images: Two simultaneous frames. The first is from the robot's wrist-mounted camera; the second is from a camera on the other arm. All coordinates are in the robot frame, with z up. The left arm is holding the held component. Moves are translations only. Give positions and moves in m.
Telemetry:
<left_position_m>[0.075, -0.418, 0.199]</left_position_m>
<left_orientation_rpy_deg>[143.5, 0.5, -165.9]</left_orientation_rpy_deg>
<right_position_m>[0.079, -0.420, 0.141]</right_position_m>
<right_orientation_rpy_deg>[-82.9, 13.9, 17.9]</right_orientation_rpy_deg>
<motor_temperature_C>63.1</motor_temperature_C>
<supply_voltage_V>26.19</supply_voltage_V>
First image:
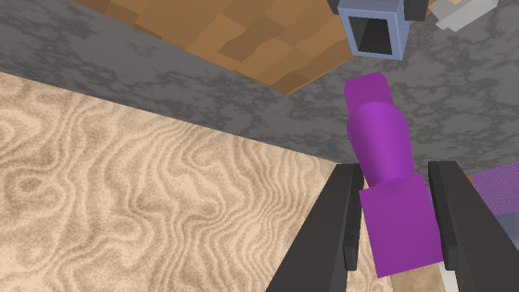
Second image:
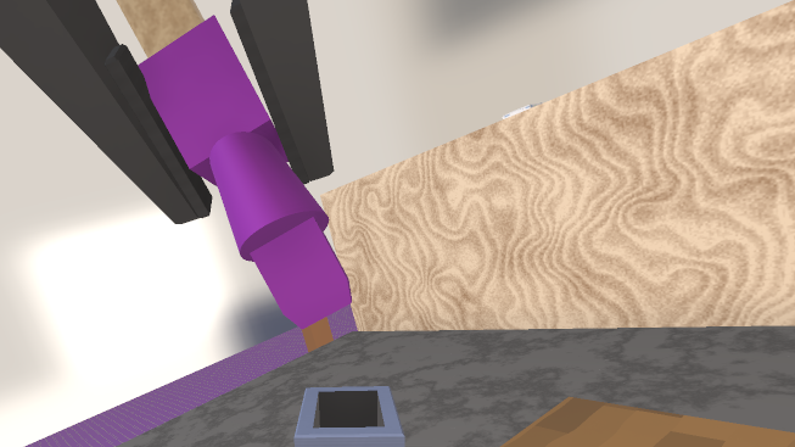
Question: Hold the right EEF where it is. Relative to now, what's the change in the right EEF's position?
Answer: [0.000, 0.000, 0.000]

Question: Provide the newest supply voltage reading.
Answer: 26.19 V
